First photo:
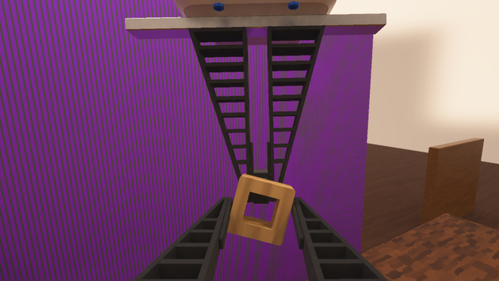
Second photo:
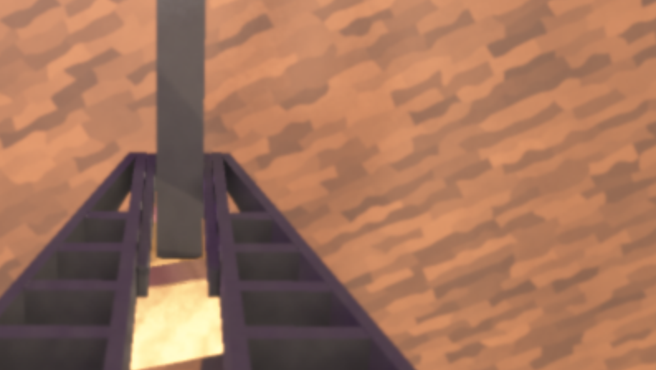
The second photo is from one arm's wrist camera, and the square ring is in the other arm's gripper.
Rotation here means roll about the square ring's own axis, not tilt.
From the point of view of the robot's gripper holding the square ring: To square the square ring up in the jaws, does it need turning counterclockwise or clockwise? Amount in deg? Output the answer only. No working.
counterclockwise, 14°
